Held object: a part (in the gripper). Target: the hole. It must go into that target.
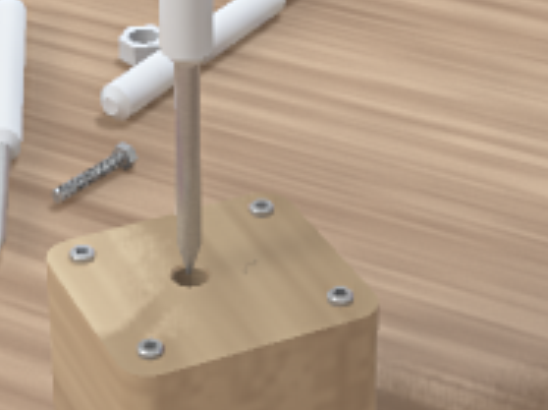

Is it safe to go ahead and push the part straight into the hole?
Yes. It's lined up and straight, so push it straight in.
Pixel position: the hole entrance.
(190, 275)
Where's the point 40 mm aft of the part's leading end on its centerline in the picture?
(186, 43)
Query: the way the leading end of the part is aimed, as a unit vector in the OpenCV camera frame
[0.02, 0.91, 0.41]
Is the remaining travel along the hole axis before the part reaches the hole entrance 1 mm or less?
Yes
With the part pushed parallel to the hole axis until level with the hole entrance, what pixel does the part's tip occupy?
(189, 274)
